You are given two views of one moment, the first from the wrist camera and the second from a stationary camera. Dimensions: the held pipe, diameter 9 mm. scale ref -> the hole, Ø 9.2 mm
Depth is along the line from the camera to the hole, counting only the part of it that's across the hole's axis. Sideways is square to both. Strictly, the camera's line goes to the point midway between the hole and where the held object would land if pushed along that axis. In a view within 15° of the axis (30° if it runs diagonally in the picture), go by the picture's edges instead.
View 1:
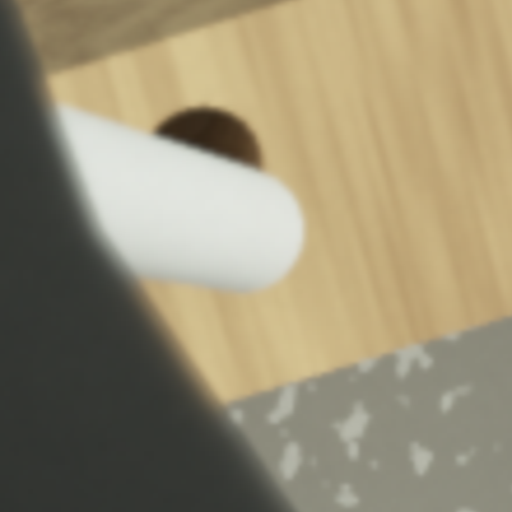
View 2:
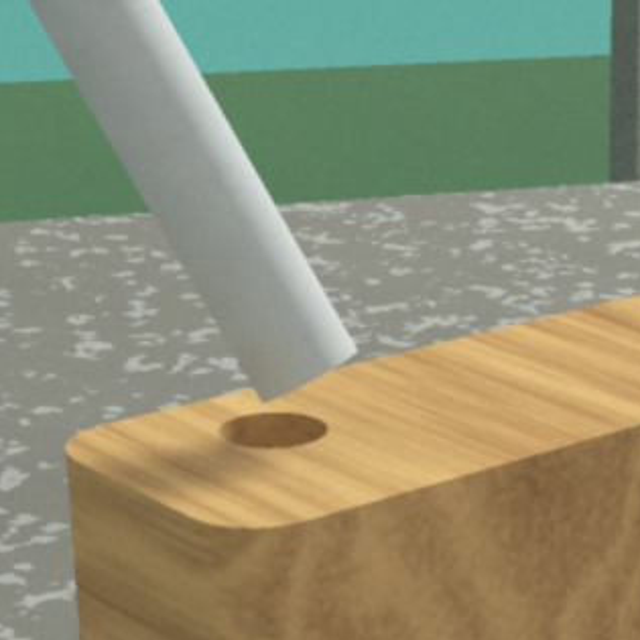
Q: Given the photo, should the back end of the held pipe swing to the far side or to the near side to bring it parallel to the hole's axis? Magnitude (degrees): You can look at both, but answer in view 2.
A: 12 degrees to the near side
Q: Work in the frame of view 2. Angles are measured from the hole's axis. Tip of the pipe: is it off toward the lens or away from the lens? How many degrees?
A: Toward the lens, 12°
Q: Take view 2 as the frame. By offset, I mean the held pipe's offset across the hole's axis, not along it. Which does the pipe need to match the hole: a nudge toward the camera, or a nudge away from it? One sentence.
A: It needs a nudge away from the camera.
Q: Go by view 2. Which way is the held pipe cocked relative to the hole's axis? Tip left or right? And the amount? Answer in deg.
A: 28 degrees right
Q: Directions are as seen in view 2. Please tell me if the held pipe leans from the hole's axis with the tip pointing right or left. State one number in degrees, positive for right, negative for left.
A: 28
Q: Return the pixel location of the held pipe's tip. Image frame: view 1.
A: [241, 231]
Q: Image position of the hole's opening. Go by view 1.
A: [201, 165]
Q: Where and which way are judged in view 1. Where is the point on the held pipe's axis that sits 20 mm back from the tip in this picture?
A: [171, 213]
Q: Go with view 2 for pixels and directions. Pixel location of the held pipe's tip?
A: [309, 376]
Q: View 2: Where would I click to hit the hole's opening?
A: [273, 430]
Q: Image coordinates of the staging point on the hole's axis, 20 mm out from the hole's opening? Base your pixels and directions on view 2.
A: [263, 199]
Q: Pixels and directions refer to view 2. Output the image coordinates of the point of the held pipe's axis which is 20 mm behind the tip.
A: [185, 161]
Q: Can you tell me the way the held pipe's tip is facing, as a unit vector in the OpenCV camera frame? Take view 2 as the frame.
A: [0.46, 0.85, 0.25]
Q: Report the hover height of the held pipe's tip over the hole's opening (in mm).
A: 5.6
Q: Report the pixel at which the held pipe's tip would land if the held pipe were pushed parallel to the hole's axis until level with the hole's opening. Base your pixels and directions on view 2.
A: [311, 439]
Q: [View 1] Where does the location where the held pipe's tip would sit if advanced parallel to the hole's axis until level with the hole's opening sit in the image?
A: [229, 209]
